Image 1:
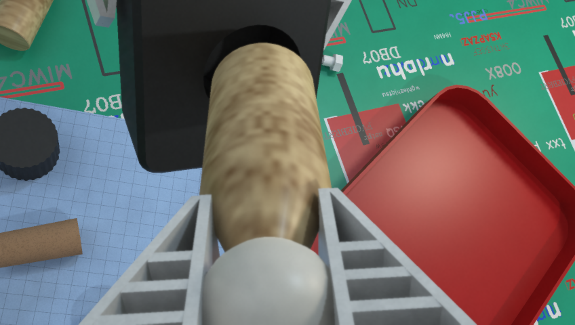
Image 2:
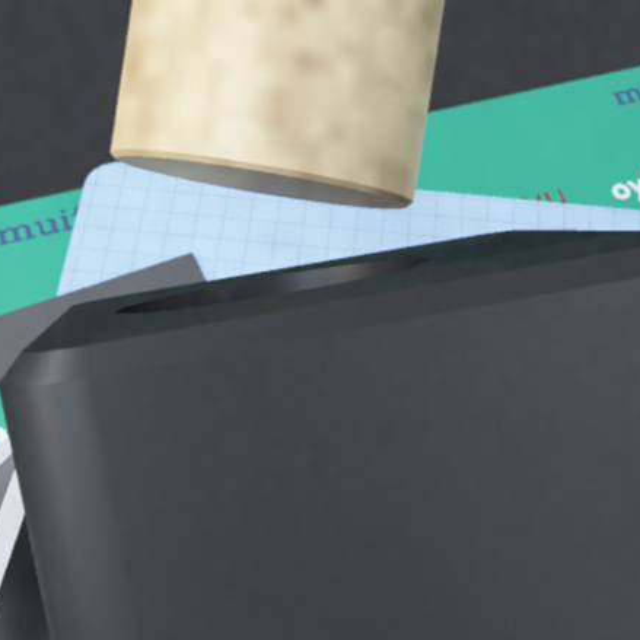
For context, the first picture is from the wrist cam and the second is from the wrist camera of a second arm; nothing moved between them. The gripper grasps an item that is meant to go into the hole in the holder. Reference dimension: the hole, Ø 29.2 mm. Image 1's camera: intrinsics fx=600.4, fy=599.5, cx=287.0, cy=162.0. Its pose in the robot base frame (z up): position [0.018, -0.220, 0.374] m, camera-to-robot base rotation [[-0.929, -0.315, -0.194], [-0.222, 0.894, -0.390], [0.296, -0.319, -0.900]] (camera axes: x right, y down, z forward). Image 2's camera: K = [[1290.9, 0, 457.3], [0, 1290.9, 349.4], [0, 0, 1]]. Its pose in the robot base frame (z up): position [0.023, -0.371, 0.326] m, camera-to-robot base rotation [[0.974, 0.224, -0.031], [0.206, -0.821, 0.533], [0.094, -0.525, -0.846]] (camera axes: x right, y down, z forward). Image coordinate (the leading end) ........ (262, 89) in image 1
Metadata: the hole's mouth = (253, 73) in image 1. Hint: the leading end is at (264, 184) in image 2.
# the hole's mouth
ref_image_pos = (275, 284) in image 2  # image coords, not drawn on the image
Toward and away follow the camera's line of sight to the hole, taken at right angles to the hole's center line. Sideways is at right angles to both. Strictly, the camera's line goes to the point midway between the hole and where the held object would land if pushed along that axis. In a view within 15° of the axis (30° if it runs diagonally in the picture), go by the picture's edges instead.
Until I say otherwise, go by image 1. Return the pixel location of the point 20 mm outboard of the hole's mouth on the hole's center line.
(278, 107)

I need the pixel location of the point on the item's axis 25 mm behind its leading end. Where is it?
(264, 140)

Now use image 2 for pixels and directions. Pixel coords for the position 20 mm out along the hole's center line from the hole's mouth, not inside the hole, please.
(236, 66)

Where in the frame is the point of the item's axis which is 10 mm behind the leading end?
(280, 76)

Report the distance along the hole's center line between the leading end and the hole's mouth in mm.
9 mm

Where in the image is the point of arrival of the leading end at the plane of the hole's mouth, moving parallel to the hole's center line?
(281, 283)

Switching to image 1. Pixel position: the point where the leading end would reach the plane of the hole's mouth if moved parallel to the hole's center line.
(251, 74)

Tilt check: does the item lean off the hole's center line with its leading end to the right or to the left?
right

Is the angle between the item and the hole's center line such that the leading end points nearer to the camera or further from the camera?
further
